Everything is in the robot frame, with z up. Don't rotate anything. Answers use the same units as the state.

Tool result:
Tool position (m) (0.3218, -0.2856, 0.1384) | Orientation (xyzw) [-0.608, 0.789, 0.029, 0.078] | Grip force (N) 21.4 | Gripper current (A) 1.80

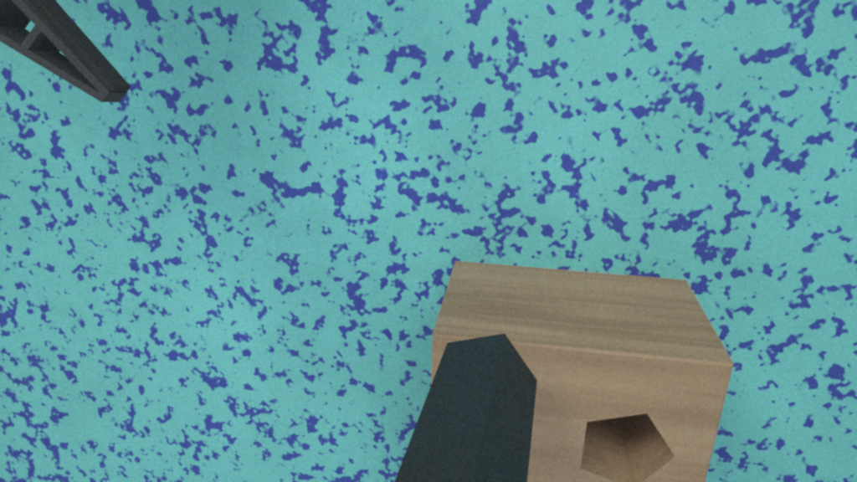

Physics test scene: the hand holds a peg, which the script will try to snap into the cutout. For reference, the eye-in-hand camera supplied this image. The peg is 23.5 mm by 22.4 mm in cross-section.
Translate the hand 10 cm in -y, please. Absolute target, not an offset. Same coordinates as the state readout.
(0.3218, -0.3856, 0.1384)
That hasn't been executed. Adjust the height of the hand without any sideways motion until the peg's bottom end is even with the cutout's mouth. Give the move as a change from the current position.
(0.0000, 0.0000, -0.0192)
